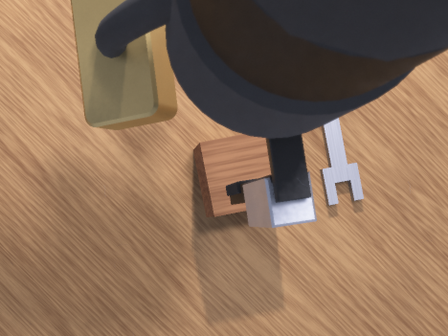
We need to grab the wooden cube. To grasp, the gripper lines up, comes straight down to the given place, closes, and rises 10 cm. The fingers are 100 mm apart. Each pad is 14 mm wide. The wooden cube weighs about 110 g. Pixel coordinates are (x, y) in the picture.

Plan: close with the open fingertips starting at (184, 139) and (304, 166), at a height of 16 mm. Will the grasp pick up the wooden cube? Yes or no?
Yes
